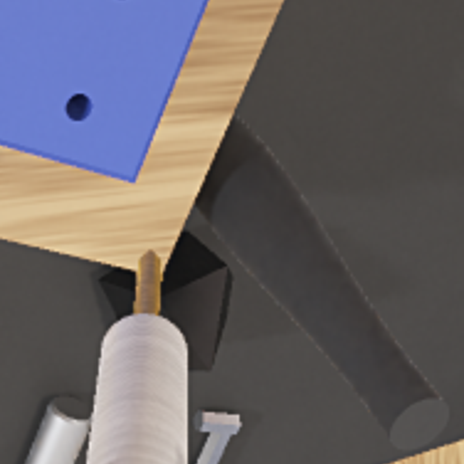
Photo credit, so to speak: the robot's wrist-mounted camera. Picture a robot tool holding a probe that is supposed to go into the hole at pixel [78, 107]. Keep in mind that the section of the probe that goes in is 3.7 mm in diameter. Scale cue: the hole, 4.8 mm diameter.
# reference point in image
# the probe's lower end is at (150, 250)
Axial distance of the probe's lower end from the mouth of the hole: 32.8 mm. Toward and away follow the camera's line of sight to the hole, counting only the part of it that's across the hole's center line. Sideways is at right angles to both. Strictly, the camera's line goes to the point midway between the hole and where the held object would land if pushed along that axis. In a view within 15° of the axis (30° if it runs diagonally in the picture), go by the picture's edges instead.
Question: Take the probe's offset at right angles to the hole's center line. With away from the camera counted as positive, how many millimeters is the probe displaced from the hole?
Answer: 10.1 mm
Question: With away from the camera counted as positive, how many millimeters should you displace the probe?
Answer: -10.1 mm
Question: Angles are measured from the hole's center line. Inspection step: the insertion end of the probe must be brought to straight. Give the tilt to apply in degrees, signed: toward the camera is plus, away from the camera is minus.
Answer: 17.0°
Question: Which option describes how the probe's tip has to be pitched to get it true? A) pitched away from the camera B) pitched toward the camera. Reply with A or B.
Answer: B
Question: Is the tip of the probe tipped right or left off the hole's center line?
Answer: right
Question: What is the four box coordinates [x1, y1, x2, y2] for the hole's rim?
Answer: [65, 93, 92, 121]
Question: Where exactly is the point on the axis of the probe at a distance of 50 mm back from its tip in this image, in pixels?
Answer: (141, 404)
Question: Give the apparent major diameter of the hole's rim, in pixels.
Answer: 28 px
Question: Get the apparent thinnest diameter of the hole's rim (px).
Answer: 26 px
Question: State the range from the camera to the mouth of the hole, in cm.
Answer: 20.1 cm
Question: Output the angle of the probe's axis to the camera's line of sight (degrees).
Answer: 21.7°
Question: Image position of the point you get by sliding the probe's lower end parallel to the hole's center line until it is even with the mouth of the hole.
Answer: (96, 160)
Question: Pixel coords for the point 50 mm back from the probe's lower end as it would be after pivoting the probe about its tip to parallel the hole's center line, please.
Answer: (264, 441)
